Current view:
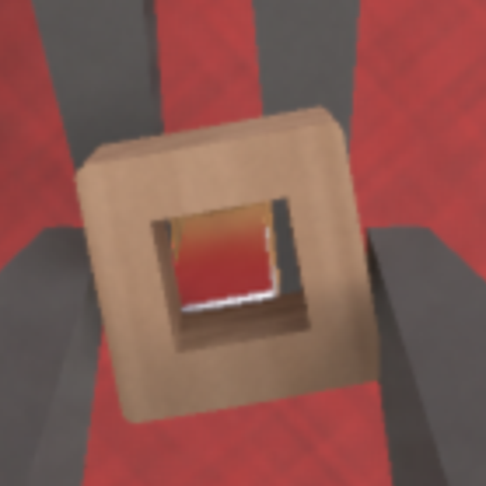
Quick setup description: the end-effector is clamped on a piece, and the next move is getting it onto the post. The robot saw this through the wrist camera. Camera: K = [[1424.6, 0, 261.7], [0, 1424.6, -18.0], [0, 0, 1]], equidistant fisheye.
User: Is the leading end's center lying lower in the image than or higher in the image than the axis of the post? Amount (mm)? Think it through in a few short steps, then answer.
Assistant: Leading end at (231, 242), post at (229, 356)
Gap along the axis ≈ 3.7 mm
Pushed straight on, it lands at (231, 236)
Its miss has a component of 120.1 px up in the image
Scale that way ≈ 8.96 px/mm
Offset = 120.1 / 8.96 = 13.4 mm
Answer: Higher, 13.4 mm

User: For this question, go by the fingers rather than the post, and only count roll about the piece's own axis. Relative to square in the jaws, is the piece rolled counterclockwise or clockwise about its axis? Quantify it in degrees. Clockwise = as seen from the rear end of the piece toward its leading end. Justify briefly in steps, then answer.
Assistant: Across its leading end, its midline runs from (114, 263) to (348, 221)
Square in the fingers, that would run from (112, 242) to (350, 242)
So it's rolled about 10° counterclockwise
Answer: Counterclockwise, 10 degrees

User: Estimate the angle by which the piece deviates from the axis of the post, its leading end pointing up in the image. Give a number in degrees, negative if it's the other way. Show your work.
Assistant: Leading end at (231, 242)
10 mm back along its center line: (231, 260)
If it were straight, that would be at (231, 260)
The difference has a component of 0.0 px up in the image
At about 9.96 px/mm, that's 0.0 / 9.96 = 0.0 mm
Its rear end leans asin(0.0 / 10) = 0° that way
Answer: 0

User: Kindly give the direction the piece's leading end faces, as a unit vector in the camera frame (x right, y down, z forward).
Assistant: [-0.02, 0.01, 1.00]

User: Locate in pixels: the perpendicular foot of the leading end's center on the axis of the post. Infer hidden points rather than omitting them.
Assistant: (229, 365)
